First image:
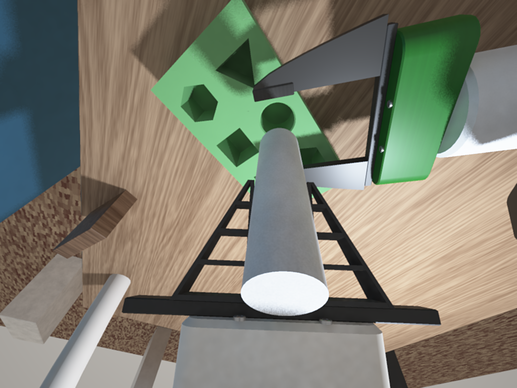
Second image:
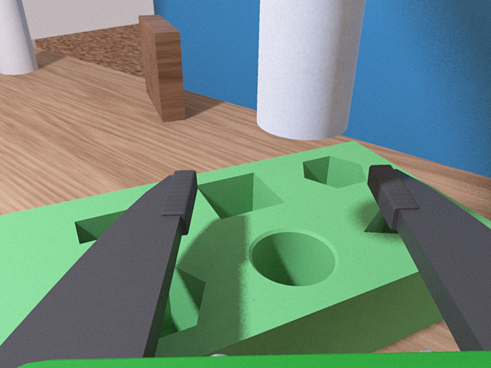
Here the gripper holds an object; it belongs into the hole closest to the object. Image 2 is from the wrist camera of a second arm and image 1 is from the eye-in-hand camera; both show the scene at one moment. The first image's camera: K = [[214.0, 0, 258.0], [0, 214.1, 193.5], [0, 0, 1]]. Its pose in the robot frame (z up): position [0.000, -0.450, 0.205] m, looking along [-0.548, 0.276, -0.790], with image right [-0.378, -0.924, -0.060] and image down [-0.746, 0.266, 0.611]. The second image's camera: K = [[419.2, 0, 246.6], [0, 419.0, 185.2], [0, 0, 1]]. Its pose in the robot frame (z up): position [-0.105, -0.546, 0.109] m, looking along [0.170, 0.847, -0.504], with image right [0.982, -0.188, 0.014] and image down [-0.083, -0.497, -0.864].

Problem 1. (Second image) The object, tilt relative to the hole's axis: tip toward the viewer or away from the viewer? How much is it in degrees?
0 deg

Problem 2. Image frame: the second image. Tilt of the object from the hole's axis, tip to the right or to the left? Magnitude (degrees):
0 deg

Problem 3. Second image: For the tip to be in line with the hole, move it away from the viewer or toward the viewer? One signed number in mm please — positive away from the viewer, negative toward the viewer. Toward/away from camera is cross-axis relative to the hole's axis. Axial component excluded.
0.6

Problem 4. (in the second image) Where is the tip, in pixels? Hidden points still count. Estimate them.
[301, 121]

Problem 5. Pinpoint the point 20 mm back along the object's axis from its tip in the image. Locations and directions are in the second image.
[307, 55]

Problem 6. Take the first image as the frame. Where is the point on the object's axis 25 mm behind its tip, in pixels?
[279, 164]

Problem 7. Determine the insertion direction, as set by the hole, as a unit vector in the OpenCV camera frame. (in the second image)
[-0.01, 0.86, 0.50]

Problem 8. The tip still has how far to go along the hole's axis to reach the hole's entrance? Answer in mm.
52.7 mm

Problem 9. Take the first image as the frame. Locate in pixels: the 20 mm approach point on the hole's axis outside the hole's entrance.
[277, 128]

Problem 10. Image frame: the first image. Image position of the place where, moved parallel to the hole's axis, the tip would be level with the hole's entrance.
[277, 121]

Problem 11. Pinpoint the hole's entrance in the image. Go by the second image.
[293, 254]

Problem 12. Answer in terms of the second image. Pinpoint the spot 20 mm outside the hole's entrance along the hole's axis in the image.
[297, 209]

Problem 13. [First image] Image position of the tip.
[278, 146]

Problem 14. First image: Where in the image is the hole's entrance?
[277, 120]

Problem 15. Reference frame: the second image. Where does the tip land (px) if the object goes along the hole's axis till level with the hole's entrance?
[290, 255]
